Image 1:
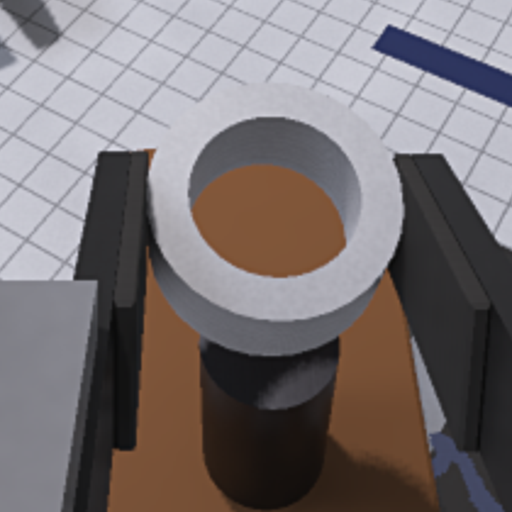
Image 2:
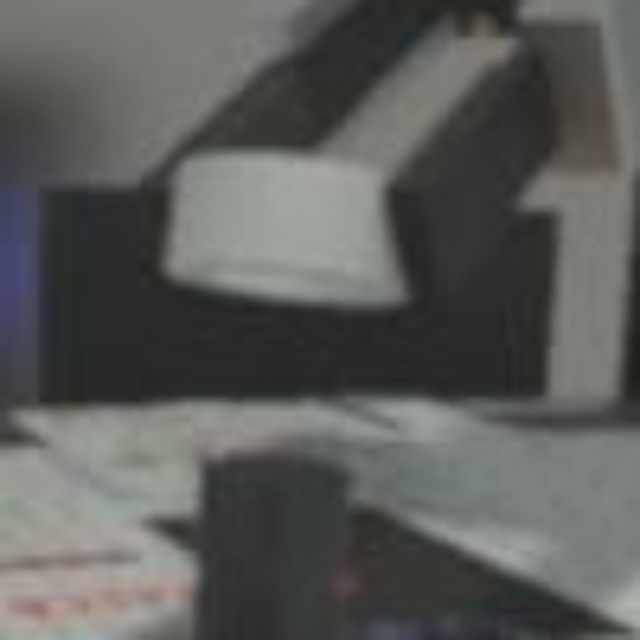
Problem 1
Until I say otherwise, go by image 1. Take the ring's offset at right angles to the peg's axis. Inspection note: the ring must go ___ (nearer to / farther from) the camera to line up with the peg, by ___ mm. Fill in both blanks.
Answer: Nearer to, 1 mm

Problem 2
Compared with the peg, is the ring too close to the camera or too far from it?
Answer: Too far

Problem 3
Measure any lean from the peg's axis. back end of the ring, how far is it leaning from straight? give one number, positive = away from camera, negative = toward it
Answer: -11°

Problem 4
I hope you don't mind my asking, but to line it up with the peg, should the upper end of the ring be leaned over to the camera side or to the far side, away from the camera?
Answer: Far side

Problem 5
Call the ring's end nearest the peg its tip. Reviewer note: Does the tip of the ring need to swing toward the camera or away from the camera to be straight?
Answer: The tip needs to swing 11° toward the camera.

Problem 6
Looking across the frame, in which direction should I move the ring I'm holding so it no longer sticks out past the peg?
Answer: To the right.

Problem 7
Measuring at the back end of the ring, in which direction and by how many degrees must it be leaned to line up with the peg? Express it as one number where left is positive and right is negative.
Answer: +4°

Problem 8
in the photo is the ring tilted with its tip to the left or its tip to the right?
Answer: left
